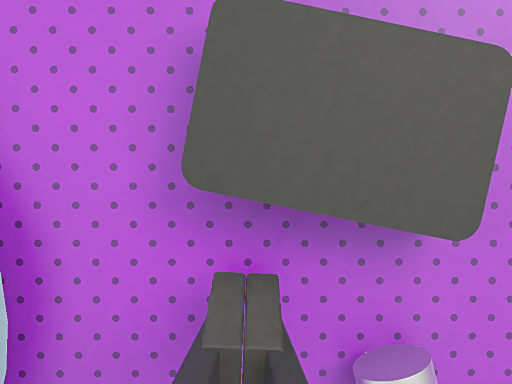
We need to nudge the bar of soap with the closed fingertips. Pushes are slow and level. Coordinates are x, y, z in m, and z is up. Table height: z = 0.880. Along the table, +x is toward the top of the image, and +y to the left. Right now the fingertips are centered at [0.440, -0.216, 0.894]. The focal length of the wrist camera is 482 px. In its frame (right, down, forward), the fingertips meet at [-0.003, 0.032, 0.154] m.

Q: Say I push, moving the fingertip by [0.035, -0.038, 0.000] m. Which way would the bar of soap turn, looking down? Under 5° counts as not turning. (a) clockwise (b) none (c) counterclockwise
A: c

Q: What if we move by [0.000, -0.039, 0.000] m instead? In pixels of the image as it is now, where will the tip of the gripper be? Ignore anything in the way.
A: [367, 291]
